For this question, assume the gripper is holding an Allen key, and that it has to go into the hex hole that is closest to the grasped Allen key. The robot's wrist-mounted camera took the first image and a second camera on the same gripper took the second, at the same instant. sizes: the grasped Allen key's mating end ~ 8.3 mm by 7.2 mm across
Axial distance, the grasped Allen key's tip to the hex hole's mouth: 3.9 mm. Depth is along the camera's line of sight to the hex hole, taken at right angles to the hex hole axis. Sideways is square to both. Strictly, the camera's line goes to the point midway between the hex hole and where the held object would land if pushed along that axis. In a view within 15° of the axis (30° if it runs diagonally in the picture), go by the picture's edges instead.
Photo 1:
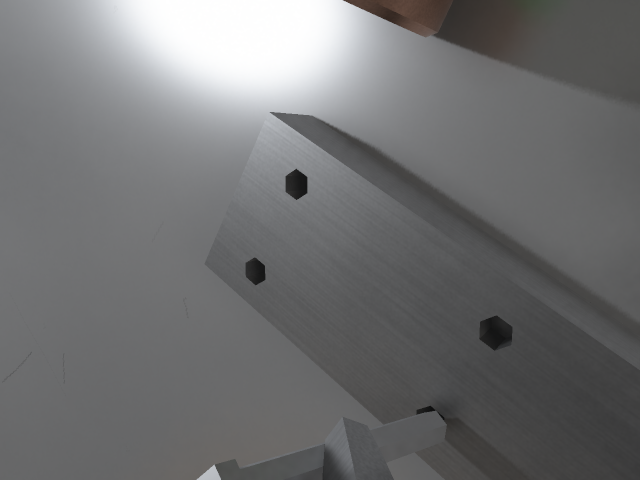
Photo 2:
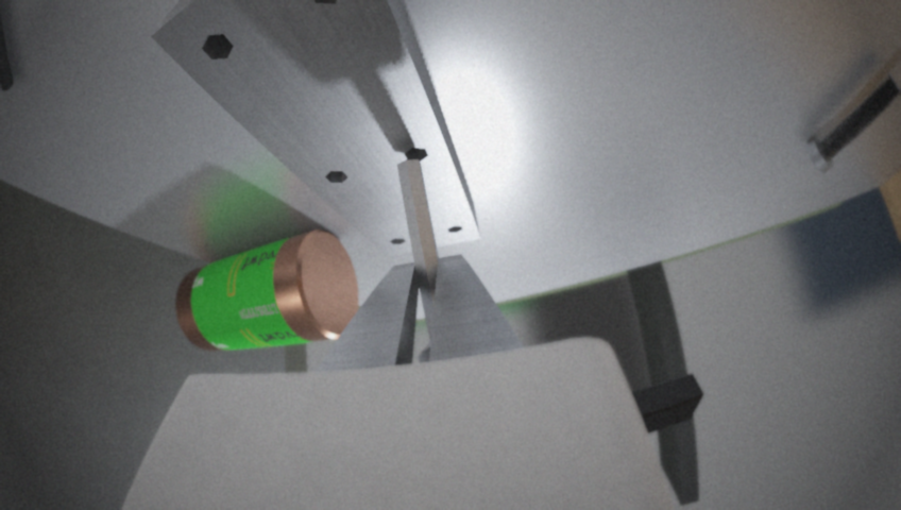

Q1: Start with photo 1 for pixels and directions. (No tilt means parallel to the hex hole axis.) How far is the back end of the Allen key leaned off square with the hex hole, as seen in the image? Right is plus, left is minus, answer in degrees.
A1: -18°
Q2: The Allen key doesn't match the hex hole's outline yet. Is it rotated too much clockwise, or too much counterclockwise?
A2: It's rotated too much clockwise.
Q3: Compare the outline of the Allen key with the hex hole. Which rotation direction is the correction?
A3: Counterclockwise
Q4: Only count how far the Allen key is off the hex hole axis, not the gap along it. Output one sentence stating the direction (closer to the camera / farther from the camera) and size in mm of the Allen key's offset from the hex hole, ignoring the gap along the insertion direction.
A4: The Allen key is 2 mm closer to the camera.
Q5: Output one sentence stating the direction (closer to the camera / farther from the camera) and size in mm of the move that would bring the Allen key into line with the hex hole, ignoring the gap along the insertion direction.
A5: Move it 2 mm farther from the camera.
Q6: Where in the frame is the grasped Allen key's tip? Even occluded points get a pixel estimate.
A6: [434, 426]
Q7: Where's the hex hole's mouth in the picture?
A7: [429, 421]
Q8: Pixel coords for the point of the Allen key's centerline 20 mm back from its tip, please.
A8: [379, 444]
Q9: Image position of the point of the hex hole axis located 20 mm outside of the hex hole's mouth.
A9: [396, 459]
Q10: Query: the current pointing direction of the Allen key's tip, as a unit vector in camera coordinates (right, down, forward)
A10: [0.73, 0.03, 0.68]
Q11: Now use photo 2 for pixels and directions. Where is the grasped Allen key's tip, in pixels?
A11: [408, 162]
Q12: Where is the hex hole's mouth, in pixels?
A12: [416, 154]
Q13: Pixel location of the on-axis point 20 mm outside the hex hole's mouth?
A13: [421, 206]
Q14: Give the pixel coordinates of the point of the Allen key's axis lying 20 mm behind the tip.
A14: [419, 222]
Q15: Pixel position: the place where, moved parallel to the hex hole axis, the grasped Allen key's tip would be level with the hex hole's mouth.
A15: [408, 153]
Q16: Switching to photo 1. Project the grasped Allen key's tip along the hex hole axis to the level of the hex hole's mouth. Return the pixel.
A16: [440, 419]
